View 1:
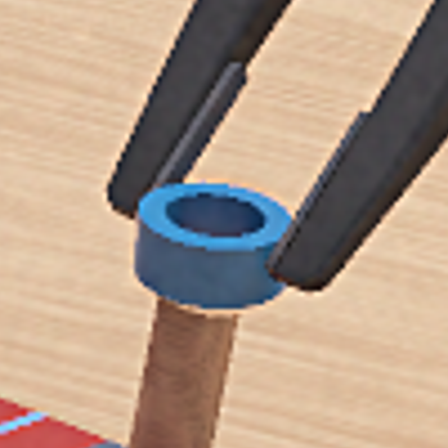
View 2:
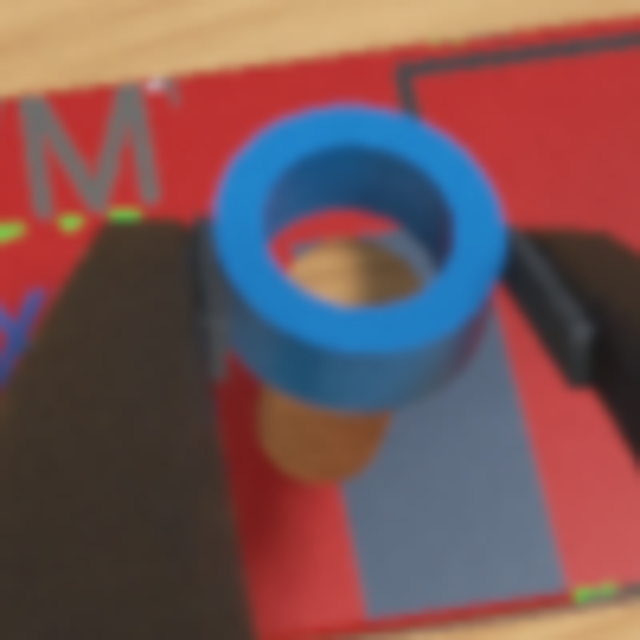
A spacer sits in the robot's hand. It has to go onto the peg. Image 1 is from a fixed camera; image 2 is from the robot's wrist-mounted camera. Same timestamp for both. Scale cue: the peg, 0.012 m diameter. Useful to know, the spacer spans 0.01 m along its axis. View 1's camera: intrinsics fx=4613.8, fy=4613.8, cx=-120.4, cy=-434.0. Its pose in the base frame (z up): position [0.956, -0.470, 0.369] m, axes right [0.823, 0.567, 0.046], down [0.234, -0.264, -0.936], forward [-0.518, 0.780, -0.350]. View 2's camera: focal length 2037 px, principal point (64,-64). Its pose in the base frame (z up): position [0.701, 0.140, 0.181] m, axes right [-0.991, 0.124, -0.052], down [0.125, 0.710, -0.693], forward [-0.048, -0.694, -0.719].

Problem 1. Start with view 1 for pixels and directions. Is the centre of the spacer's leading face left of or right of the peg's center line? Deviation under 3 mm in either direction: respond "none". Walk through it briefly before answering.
Leading end at (209,276), peg at (199,301)
Gap along the axis ≈ 4.1 mm
Pushed straight on, it lands at (204,303)
Its miss has a component of 5.1 px right
Scale that way ≈ 6.96 px/mm
Offset = 5.1 / 6.96 = 0.7 mm
Answer: none
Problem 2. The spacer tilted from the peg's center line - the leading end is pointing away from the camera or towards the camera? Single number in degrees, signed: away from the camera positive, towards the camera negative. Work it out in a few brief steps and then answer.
If it were straight, the spacer would be seen about 73° from end-on
It's seen about 65° from end-on
Its rear end leans 73 - 65 = 8° towards the camera, so its leading end points away from the camera
Answer: +8
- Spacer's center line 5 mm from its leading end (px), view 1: (212,244)
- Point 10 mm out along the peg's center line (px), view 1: (212,235)
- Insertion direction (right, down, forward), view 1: [-0.18, 0.97, 0.15]
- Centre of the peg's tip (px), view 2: (354,306)
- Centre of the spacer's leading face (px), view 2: (348,289)
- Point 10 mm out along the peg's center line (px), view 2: (367,262)
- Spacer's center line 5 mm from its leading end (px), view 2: (353,255)
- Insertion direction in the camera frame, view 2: [0.02, 0.50, 0.86]
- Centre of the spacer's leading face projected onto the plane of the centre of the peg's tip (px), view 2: (343,306)
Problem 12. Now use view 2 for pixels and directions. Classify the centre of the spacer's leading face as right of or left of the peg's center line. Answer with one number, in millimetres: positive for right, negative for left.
-0.8
